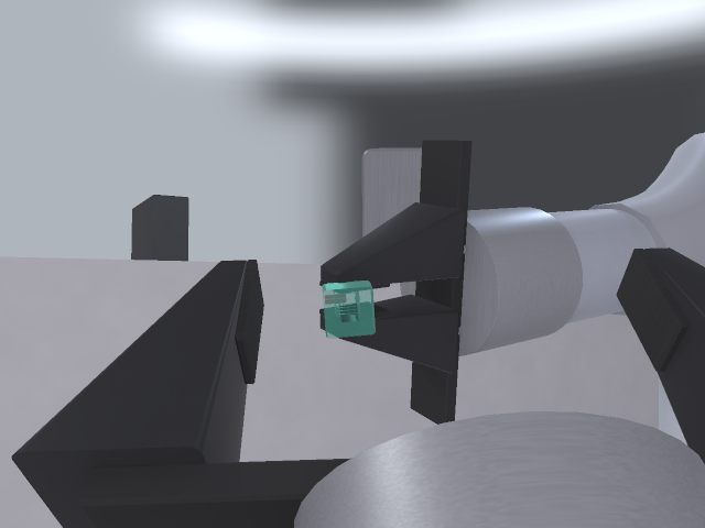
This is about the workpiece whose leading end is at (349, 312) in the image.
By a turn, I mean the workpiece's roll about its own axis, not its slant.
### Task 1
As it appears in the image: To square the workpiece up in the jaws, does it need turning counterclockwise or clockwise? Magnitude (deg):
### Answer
5 degrees clockwise

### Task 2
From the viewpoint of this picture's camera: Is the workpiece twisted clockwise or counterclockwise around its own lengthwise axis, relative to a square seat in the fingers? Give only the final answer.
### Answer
Counterclockwise

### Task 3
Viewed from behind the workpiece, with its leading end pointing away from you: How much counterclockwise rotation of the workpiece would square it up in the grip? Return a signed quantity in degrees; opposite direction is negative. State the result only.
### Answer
5

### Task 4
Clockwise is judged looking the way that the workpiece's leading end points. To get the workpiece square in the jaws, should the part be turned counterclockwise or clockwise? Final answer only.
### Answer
Counterclockwise
